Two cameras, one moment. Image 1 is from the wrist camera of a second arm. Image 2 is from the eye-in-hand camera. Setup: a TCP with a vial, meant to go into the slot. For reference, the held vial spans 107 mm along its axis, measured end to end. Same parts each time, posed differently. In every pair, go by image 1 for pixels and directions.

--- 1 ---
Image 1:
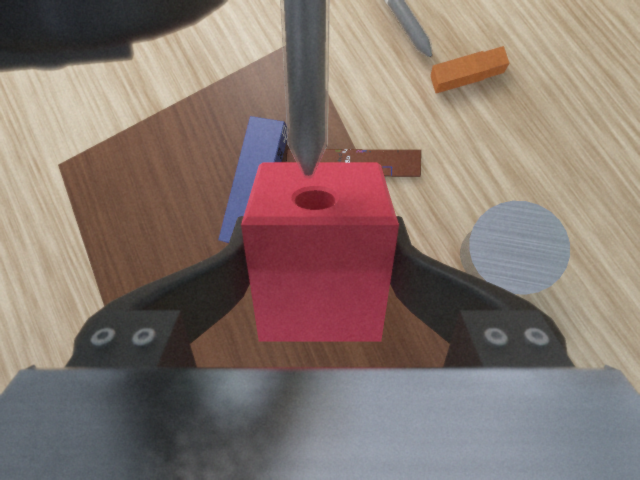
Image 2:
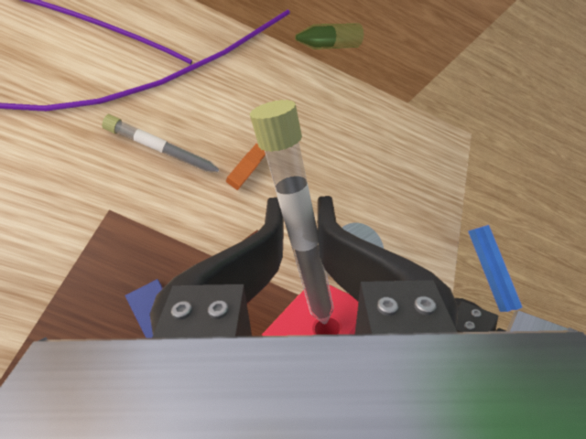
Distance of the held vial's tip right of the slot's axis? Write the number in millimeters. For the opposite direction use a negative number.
-2.0
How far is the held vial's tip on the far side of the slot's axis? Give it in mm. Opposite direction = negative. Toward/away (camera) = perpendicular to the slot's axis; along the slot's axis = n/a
-1.5
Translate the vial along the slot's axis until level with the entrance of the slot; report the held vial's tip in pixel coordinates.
[308, 199]
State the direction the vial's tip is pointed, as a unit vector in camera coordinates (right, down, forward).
[0.00, 0.80, 0.60]
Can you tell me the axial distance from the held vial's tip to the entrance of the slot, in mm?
8.2

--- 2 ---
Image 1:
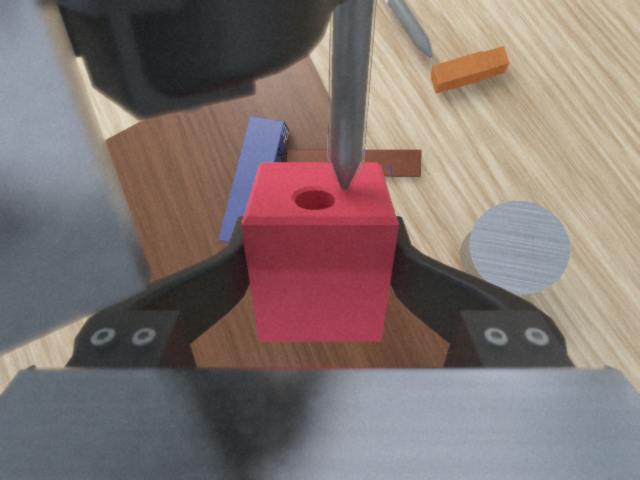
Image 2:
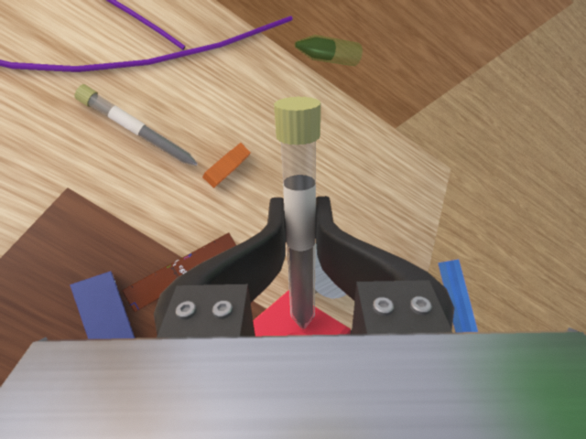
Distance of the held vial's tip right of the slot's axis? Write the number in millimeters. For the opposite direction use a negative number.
+9.4
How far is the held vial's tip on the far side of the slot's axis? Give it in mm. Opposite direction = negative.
+4.8
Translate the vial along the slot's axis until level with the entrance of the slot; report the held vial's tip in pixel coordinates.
[344, 190]
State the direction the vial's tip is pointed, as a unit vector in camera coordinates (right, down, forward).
[0.00, 0.80, 0.60]
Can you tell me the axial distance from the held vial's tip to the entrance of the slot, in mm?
0.2

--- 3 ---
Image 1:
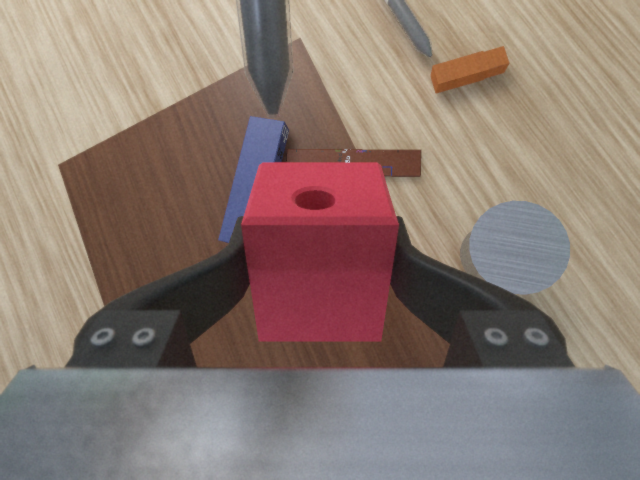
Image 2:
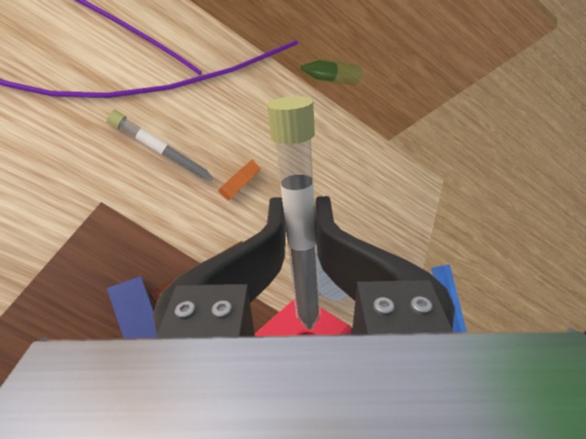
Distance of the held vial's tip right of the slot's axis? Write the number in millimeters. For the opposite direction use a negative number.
-10.8
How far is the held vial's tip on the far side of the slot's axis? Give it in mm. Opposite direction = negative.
-8.9
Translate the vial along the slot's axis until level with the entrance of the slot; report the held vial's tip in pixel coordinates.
[280, 213]
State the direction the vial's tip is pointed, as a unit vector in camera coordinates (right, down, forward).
[0.02, 0.83, 0.56]
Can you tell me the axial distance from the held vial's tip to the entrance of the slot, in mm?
28.9

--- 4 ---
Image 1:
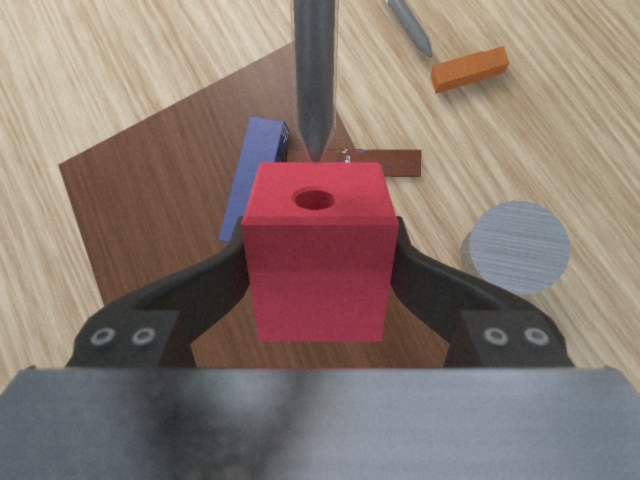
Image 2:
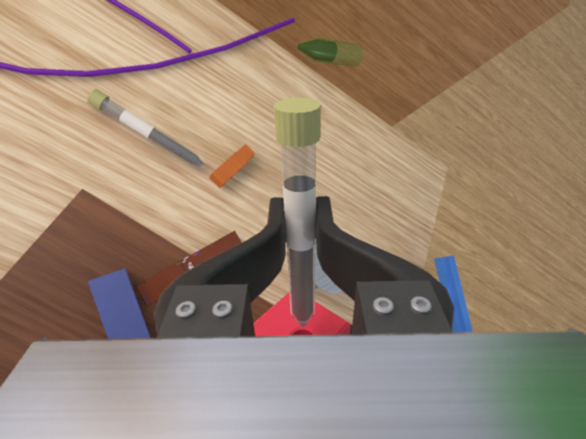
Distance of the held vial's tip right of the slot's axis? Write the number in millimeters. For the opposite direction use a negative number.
+0.2
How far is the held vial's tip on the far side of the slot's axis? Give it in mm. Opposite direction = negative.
-0.3
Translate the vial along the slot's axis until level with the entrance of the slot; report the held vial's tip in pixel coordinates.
[315, 197]
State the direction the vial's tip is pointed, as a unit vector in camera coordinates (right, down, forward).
[0.00, 0.80, 0.60]
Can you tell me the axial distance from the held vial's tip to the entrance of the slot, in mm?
12.0

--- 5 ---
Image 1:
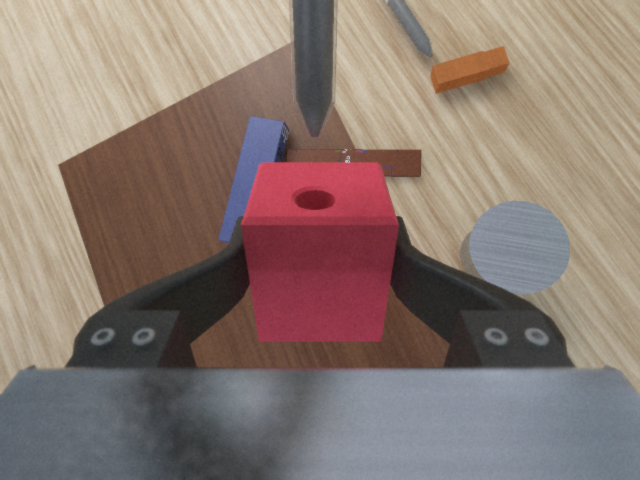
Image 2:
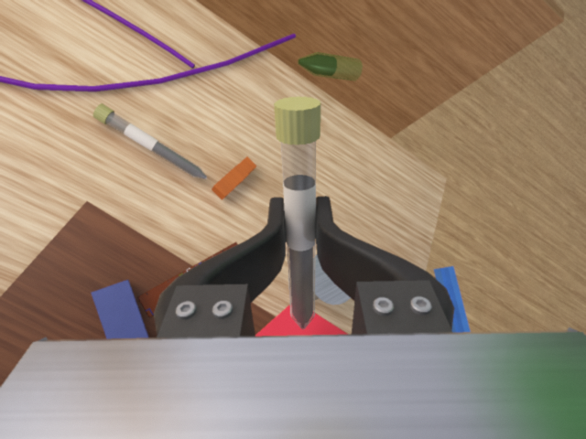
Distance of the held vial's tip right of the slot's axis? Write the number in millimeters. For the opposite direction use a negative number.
0.0
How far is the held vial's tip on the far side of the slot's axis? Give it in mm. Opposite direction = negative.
0.0
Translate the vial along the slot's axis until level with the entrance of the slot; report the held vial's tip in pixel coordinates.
[315, 197]
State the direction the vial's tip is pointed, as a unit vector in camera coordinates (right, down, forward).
[0.00, 0.80, 0.60]
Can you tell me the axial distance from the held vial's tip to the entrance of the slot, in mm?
19.5

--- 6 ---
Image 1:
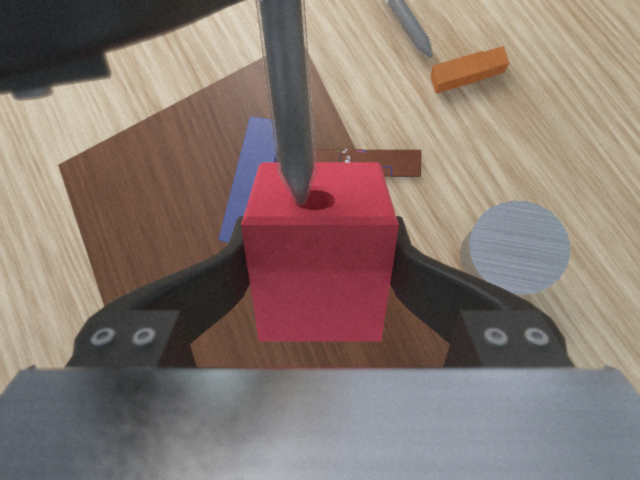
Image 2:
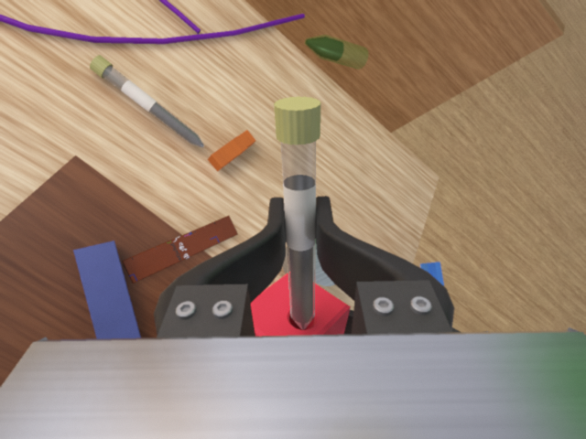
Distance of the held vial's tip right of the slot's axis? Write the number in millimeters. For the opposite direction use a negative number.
-4.5
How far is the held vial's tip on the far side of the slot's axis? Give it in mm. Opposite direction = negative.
-4.0
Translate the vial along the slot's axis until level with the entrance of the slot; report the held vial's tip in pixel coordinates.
[300, 204]
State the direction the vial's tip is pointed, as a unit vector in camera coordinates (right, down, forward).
[0.07, 0.85, 0.53]
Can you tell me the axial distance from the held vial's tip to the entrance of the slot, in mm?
0.3
